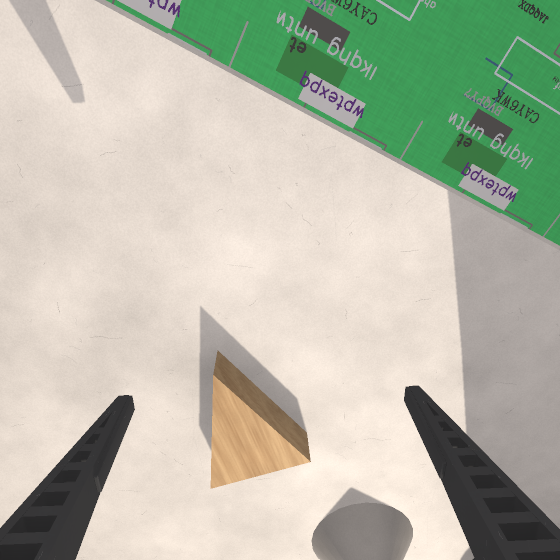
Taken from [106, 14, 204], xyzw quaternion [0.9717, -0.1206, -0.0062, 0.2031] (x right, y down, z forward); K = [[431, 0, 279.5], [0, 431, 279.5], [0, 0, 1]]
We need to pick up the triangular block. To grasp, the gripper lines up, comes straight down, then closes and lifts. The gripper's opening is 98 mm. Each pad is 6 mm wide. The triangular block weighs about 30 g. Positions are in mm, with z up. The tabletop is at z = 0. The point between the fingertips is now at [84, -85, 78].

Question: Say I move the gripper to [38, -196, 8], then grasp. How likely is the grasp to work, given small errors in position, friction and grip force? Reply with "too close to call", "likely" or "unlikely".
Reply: unlikely

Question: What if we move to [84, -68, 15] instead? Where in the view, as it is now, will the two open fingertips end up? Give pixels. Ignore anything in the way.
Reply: [157, 288] and [360, 283]

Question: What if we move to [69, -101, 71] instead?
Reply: [119, 429] and [367, 421]

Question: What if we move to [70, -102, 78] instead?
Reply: [116, 445] and [374, 436]
